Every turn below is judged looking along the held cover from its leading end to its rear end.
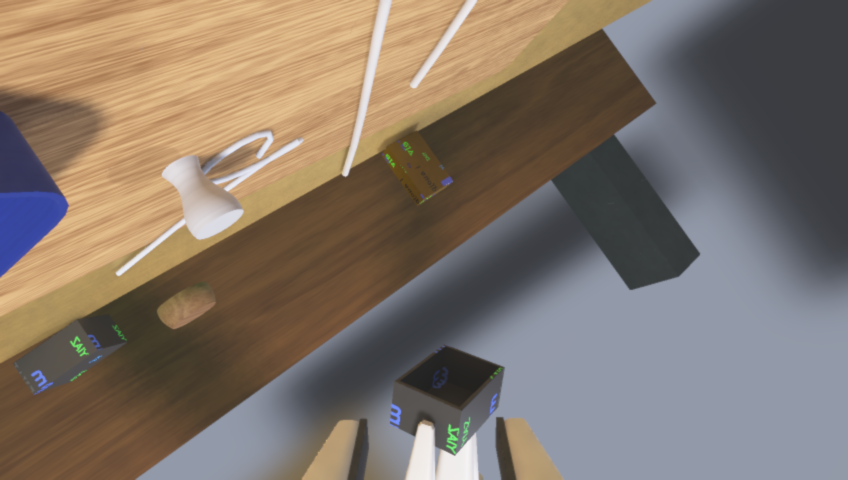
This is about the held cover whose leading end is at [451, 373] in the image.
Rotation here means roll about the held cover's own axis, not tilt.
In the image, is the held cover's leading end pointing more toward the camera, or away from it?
Toward

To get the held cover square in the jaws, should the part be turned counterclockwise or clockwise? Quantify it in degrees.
Counterclockwise, 9 degrees

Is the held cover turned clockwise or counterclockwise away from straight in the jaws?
Clockwise
